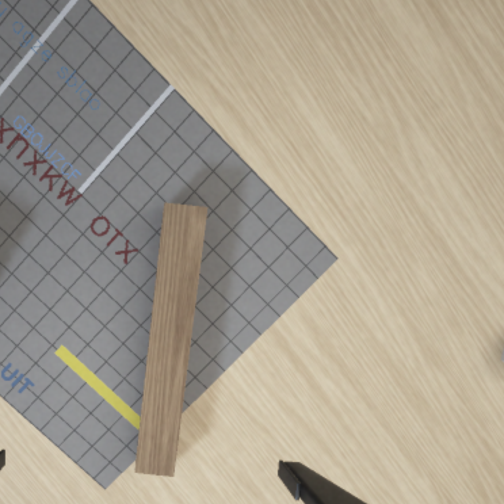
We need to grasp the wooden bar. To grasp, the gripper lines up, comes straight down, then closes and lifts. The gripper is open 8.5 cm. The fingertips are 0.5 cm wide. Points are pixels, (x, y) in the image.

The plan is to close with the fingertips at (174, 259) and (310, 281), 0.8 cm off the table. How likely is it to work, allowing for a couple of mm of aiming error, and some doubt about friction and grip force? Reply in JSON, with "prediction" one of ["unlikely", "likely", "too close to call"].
{"prediction": "unlikely"}
